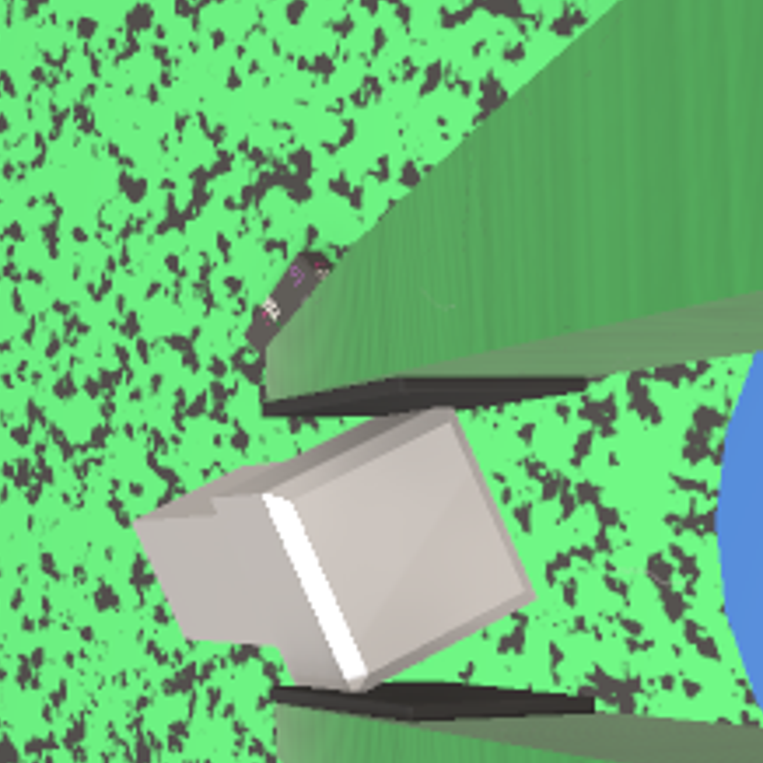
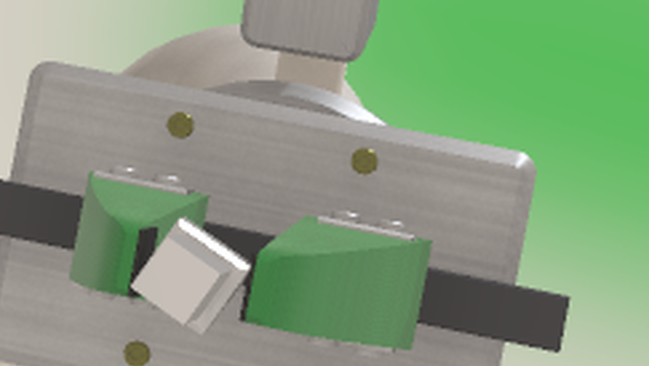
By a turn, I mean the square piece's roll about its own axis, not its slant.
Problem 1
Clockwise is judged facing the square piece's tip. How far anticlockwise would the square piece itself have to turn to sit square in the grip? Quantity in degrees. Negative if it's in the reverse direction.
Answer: 24
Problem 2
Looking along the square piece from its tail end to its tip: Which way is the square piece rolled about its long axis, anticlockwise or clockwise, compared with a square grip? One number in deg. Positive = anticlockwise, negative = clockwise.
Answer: 24
